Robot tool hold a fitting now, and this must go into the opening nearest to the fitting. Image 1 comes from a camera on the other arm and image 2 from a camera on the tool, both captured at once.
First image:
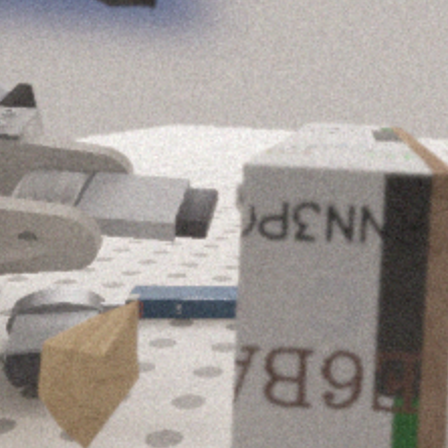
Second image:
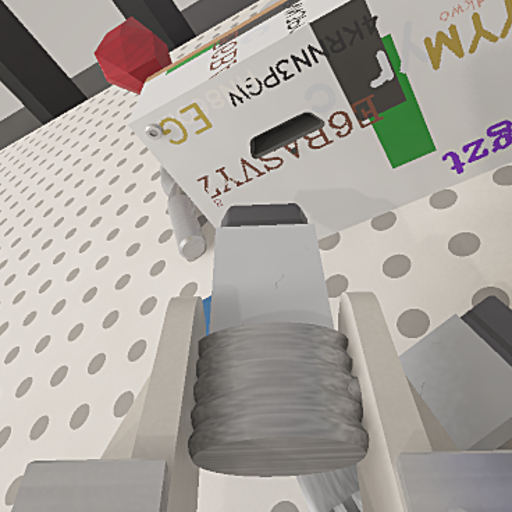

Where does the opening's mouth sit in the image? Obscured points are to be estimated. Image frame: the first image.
[298, 213]
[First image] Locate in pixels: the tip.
[213, 211]
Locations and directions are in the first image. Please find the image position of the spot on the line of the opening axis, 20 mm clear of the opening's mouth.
[231, 210]
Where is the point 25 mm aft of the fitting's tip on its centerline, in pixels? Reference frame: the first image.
[132, 205]
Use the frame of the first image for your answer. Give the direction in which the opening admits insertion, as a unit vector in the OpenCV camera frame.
[1.00, 0.05, 0.01]
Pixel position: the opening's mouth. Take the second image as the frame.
[283, 134]
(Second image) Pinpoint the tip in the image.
[263, 211]
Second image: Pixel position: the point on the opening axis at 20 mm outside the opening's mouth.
[288, 174]
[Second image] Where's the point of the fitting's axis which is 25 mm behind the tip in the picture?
[268, 286]
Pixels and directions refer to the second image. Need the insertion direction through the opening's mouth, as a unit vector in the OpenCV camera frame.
[-0.01, -0.59, 0.80]
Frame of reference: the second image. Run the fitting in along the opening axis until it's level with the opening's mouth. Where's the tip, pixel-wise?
[260, 152]
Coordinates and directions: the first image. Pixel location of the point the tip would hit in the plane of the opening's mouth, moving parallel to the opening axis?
[300, 215]
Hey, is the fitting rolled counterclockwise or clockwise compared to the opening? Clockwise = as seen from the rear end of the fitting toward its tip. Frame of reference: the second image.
clockwise
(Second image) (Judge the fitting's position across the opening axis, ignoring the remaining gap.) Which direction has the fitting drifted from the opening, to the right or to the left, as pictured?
It has drifted to the left.
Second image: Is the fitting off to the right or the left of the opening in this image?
The left
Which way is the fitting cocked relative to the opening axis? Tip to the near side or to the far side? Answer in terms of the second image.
far side
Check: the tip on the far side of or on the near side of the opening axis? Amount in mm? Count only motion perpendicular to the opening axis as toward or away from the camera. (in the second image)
5.7 mm to the far side
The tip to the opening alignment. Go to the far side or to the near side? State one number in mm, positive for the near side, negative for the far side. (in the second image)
+5.7
